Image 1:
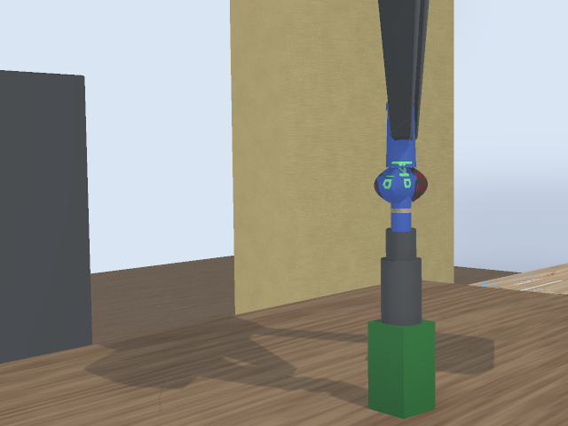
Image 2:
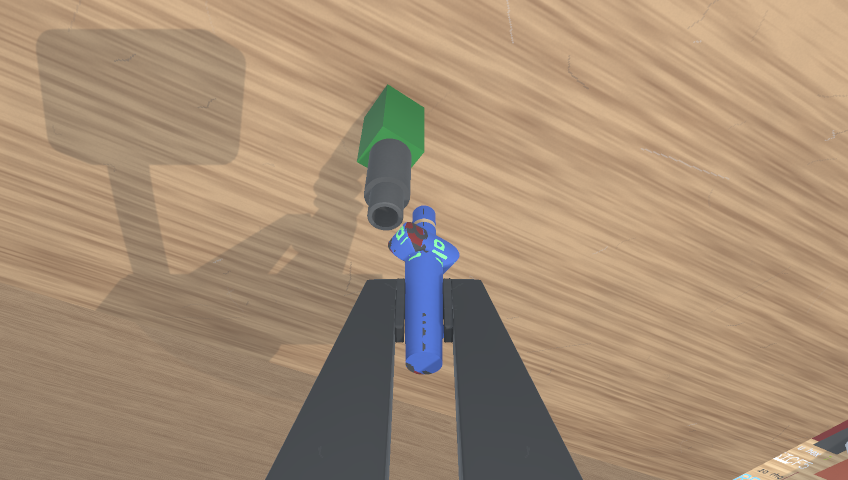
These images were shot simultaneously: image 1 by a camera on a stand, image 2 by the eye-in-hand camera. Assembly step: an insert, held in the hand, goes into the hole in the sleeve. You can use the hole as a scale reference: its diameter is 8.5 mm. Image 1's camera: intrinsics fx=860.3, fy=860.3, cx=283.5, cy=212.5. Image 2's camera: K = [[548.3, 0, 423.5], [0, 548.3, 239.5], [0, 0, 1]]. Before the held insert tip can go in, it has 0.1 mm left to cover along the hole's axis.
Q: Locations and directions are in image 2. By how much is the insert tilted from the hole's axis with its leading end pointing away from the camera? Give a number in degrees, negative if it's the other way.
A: 0
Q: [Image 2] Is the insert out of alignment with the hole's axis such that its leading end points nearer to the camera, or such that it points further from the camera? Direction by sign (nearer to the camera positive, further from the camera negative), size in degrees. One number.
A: 0
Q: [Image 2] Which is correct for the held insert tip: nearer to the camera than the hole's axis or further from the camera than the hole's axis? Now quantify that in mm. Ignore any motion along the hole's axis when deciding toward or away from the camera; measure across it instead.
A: Nearer, 2.1 mm
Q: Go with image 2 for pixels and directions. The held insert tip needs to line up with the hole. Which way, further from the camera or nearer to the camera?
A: Further
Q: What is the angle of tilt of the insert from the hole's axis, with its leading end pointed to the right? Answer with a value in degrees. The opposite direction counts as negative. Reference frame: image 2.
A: 0
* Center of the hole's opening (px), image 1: (401, 228)
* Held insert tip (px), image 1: (401, 231)
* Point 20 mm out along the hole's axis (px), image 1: (400, 176)
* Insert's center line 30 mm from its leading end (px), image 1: (400, 150)
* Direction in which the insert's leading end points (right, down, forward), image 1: [0.01, 1.00, 0.07]
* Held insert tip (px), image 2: (423, 214)
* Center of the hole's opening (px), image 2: (385, 217)
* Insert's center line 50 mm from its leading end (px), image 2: (423, 336)
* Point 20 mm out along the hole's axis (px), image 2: (381, 259)
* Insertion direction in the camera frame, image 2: [0.00, -0.65, 0.76]
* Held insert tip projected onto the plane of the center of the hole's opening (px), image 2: (423, 213)
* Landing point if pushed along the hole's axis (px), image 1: (401, 231)
